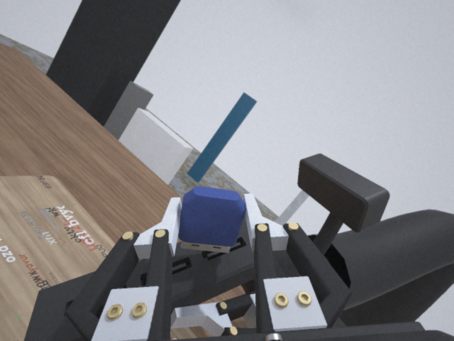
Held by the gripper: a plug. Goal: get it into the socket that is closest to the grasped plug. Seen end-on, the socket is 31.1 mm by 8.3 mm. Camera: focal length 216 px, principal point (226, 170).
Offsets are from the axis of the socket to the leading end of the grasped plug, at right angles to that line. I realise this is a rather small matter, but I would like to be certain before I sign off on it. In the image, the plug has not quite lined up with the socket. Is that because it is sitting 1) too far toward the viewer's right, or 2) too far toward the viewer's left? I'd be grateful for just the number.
2
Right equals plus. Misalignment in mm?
-12.3 mm
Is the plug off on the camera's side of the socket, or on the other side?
the camera's side
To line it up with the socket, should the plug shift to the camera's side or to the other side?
the other side
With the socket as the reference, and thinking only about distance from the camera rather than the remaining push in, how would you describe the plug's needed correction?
Further from the camera
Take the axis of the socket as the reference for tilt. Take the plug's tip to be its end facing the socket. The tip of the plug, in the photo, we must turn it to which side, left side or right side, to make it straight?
right
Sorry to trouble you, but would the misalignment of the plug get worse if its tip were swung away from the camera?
No
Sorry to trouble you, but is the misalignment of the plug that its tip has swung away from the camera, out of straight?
No
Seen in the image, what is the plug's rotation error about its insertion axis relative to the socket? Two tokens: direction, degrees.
clockwise 21
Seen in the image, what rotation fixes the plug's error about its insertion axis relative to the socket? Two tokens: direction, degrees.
anticlockwise 21
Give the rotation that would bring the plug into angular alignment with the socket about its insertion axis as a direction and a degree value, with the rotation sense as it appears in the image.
anticlockwise 21 deg
